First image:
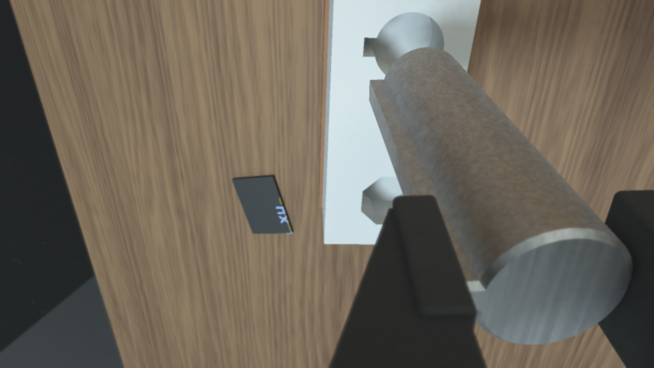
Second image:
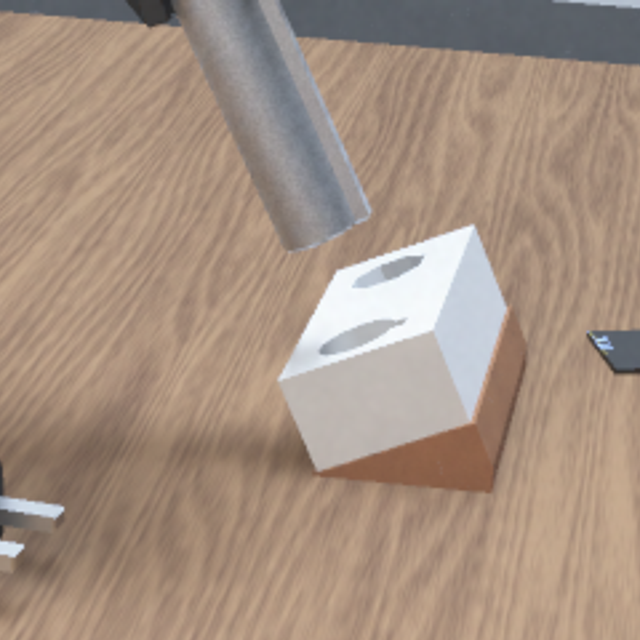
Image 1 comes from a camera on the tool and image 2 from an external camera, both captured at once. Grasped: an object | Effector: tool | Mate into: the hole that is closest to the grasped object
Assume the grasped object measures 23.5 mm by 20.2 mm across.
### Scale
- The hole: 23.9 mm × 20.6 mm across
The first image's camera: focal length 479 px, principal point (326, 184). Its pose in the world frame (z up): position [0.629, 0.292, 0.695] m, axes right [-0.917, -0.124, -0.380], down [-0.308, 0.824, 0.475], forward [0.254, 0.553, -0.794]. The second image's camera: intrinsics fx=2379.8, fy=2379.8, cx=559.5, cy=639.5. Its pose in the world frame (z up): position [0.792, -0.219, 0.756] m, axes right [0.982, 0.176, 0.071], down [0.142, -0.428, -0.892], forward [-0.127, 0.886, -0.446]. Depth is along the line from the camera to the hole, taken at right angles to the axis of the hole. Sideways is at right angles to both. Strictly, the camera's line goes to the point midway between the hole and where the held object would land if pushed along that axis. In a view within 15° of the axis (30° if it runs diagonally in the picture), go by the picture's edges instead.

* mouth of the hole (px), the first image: (409, 48)
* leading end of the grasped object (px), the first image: (421, 86)
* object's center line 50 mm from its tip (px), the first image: (493, 199)
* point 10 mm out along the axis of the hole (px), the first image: (415, 58)
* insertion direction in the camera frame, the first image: [-0.03, -0.53, 0.85]
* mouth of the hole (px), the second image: (356, 336)
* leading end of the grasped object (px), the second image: (322, 235)
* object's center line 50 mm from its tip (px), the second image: (236, 45)
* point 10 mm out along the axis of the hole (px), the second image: (341, 300)
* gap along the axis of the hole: 26 mm
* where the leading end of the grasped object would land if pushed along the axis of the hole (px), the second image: (363, 332)
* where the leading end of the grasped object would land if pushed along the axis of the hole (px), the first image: (403, 54)
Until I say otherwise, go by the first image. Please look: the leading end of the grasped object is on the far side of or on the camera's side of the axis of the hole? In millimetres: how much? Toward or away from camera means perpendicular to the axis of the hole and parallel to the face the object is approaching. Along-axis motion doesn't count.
far side, 1 mm
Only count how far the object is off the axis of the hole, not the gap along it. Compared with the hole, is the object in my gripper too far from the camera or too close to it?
It's too far from the camera.
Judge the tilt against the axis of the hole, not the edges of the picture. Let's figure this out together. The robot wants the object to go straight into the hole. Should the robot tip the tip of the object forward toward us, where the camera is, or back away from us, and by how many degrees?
Back away from us, 1.9 degrees.
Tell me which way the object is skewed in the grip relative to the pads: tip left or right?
left
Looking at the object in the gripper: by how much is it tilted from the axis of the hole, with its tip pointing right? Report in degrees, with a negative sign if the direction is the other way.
-1.0
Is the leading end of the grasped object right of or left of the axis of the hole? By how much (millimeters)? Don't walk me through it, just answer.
left, 2 mm
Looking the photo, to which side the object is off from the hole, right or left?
Left
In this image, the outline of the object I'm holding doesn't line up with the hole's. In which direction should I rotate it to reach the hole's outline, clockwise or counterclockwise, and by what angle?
Clockwise, 3.3°.
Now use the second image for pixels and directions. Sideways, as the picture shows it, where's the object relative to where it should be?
Too far right
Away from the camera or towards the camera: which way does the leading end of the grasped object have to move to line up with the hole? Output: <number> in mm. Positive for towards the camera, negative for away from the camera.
2
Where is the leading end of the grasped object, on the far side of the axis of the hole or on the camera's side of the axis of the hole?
far side
